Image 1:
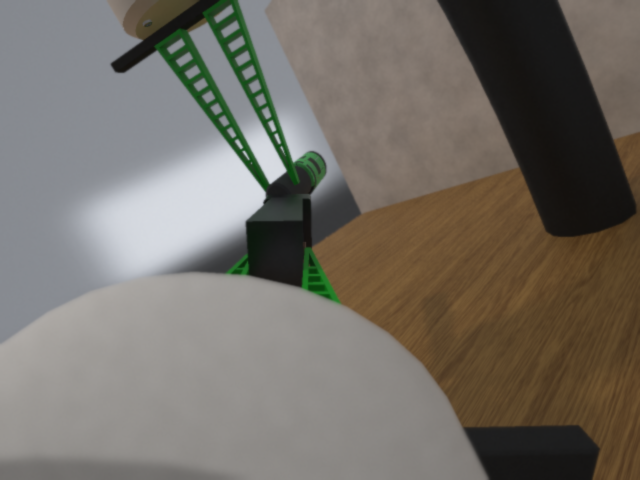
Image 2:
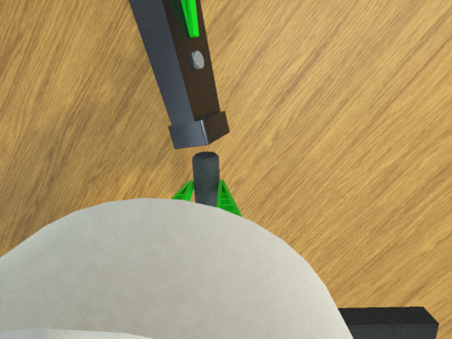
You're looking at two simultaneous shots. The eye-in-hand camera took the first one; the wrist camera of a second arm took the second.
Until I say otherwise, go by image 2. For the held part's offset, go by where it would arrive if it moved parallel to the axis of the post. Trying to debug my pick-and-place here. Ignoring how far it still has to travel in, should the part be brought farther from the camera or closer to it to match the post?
Closer

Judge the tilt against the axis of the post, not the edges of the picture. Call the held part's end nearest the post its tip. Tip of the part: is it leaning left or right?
Right.

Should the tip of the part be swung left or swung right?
It should be swung left.
